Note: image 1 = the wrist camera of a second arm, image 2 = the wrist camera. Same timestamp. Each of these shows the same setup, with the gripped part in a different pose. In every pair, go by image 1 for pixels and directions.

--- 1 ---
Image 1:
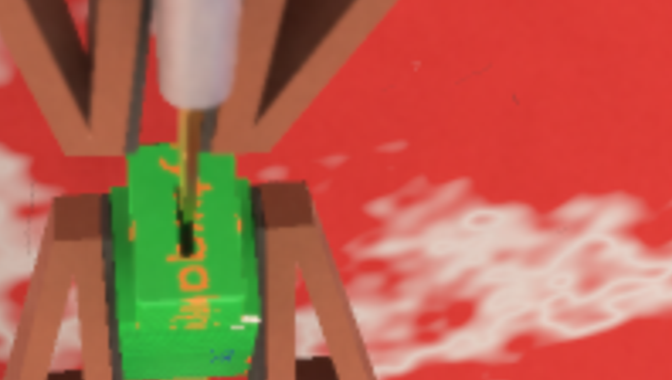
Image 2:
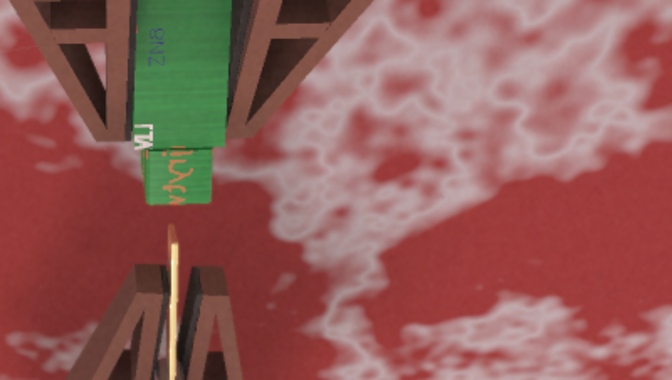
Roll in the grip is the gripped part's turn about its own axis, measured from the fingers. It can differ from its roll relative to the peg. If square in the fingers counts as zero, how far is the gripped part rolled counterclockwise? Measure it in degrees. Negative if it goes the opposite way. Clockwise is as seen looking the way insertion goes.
0.0
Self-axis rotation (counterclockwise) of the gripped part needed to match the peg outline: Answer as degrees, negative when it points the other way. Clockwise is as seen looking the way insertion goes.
0.0
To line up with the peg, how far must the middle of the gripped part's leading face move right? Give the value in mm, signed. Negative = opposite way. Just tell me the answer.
0.0
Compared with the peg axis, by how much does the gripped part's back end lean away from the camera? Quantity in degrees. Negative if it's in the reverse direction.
0.0
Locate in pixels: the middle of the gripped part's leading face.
(185, 220)

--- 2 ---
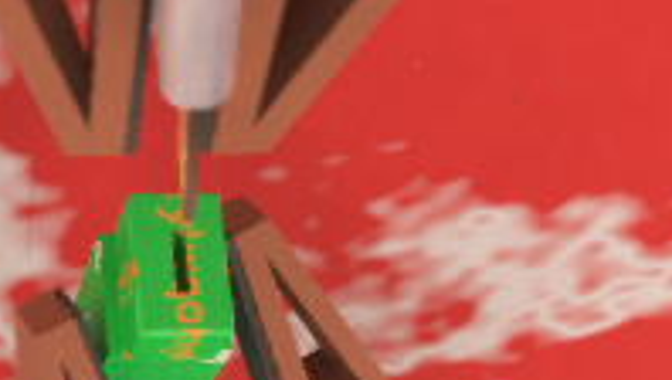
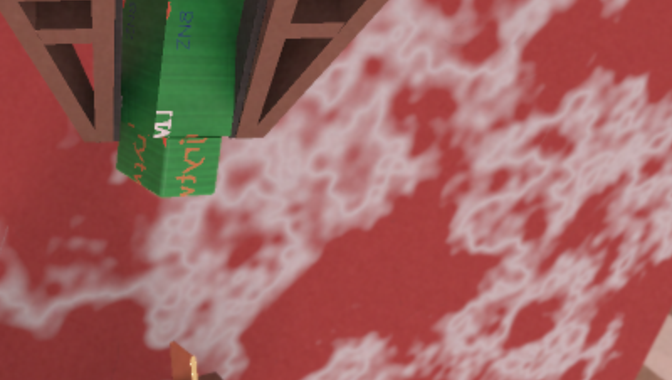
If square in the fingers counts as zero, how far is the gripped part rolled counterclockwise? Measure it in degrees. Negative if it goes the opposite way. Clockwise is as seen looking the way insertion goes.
24.5
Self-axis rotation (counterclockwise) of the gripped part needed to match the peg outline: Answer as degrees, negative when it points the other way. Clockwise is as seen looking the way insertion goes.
1.1
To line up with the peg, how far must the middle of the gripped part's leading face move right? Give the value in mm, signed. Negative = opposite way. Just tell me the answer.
0.3
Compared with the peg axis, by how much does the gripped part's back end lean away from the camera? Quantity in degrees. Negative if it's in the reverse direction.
-4.8
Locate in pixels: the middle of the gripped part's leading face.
(180, 261)

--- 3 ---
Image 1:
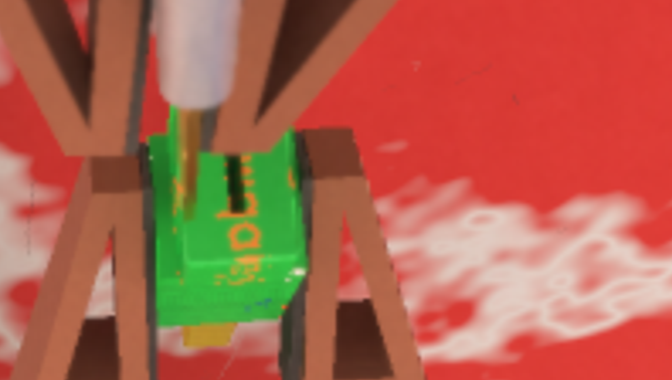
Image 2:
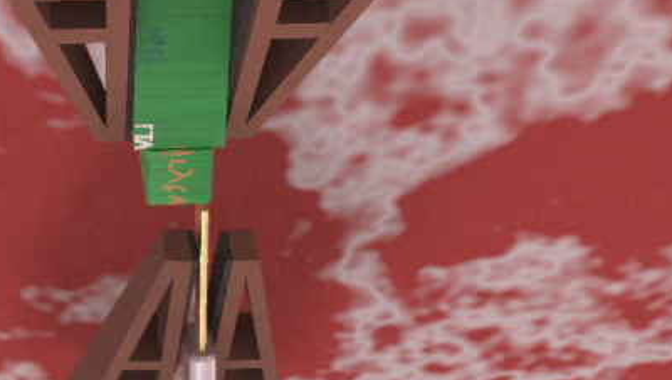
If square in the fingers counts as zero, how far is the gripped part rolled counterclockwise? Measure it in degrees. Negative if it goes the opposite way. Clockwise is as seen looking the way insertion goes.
0.0
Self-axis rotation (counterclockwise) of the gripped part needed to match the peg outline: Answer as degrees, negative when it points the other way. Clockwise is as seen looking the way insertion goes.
0.9
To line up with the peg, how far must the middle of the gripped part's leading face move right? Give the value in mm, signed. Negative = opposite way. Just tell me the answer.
-3.8
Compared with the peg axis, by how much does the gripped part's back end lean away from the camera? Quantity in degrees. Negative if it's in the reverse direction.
4.2
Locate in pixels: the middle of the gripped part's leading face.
(234, 175)

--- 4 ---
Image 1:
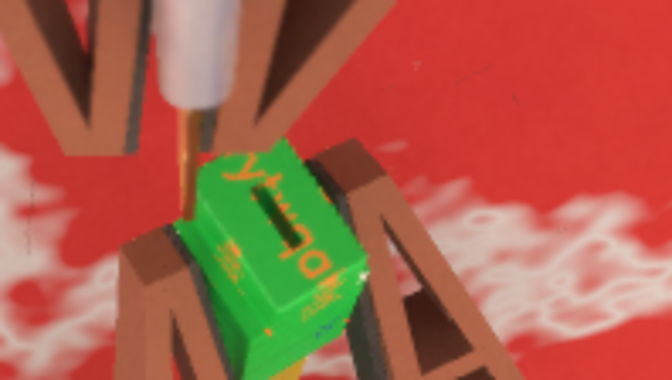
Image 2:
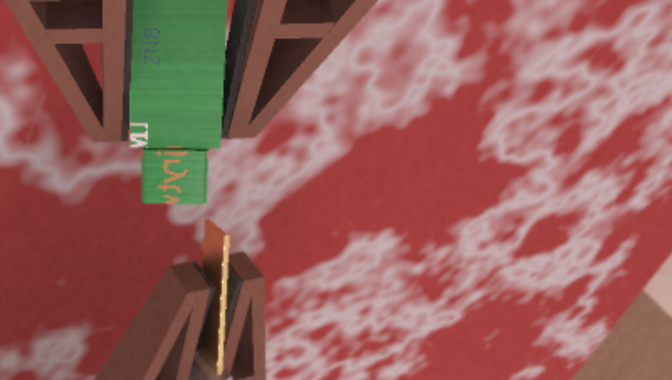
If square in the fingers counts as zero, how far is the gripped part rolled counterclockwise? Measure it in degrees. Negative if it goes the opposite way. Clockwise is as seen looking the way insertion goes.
-6.0
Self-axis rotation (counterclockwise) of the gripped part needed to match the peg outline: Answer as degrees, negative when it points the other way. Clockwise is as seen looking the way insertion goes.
28.4
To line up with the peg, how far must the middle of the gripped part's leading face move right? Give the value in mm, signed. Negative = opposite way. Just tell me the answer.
-7.7
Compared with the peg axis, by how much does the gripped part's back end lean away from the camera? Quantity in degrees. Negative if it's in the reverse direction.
0.0
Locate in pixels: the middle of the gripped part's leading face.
(276, 216)

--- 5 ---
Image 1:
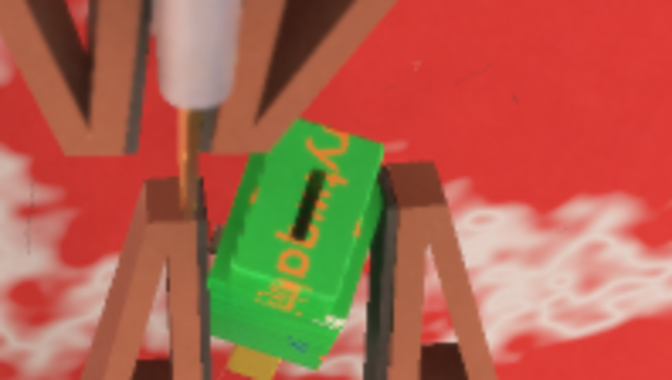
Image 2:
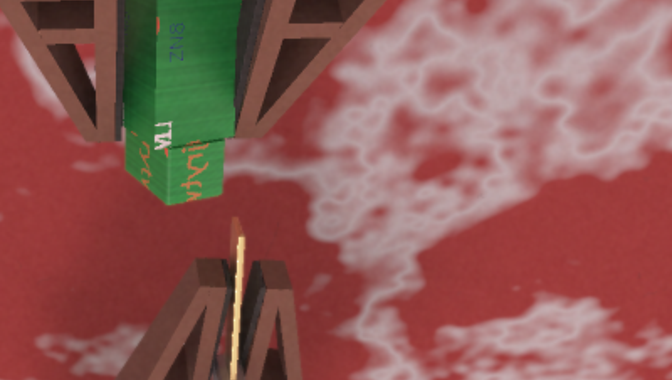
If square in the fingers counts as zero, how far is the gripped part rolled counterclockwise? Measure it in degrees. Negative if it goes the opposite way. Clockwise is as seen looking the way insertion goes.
22.1
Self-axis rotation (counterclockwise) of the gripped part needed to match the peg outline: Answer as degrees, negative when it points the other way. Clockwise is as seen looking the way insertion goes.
-22.1
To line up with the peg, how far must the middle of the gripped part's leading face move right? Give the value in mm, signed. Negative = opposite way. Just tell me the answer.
-10.1
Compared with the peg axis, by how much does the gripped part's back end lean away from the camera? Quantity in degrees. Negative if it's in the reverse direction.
2.3
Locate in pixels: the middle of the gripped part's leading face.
(308, 204)
